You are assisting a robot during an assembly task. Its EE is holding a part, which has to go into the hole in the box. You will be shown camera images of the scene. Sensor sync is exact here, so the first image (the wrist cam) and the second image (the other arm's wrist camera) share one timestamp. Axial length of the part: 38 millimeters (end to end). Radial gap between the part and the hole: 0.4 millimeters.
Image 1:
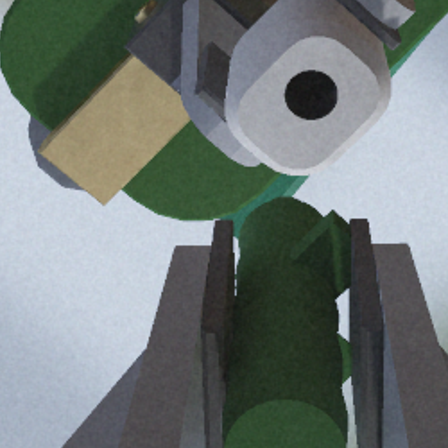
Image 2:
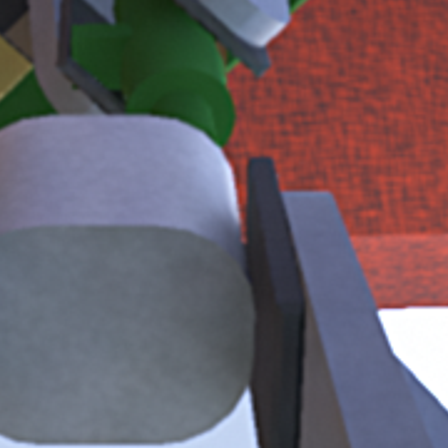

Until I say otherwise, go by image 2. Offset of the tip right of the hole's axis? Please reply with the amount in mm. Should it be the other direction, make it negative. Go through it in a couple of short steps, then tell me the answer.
Tip at [186, 151], hole at [85, 199]
Gap along the axis ≈ 13.8 mm
Pushed straight in, it lands at [196, 242]
Its miss has a component of 109.3 px right
Scale that way ≈ 13.89 px/mm
Offset = 109.3 / 13.89 = 7.9 mm
So: 7.9
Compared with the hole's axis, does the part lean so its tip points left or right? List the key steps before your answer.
Tip at [186, 151]
20 mm back along its center line: [166, 41]
If it were straight, that would be at [174, 49]
The difference has a component of 8.0 px left
At about 10.71 px/mm, that's 8.0 / 10.71 = 0.7 mm
Its rear end leans asin(0.7 / 20) = 2° that way, so its tip points right
So: Right
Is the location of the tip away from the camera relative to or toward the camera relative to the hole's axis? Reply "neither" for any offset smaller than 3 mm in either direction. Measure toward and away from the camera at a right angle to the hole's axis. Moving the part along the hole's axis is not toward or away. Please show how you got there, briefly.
Image 2: tip at [186, 151], hole at [85, 199]
Image 1: tip at [285, 218], hole at [311, 95]
Let g be the gap along the axis, d the offset away from image 2's camera, and s the offset to the right in image 2
s ≈ 7.9 mm
In image 2 it looks 3.9 mm out along the axis: 0.5 g - 0.87 d + 0.06 s = 3.9
In image 1 it looks 12.7 mm out along the axis: 0.37 g + 0.71 d + 0.6 s = 12.7
Solving: g = 13.8 mm, d = 4.0 mm
So: Away
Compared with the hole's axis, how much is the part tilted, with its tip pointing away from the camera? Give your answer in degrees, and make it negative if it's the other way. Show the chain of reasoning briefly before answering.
Tip at [186, 151]
20 mm back along its center line: [166, 41]
If it were straight, that would be at [174, 49]
The difference has a component of 7.9 px toward the camera
At about 9.84 px/mm, that's 7.9 / 9.84 = 0.8 mm
Its rear end leans asin(0.8 / 20) = 2° that way, so its tip points away from the camera
So: 2
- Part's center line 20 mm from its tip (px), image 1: [285, 317]
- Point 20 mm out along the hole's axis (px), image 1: [315, 172]
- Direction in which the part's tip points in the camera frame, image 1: [0.00, -0.22, 0.97]
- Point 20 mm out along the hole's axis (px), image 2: [87, 78]
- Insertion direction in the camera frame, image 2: [0.00, 0.29, -0.96]
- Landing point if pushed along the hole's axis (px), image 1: [285, 161]
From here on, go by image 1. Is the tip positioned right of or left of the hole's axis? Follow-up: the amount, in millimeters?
Left, 3.2 mm
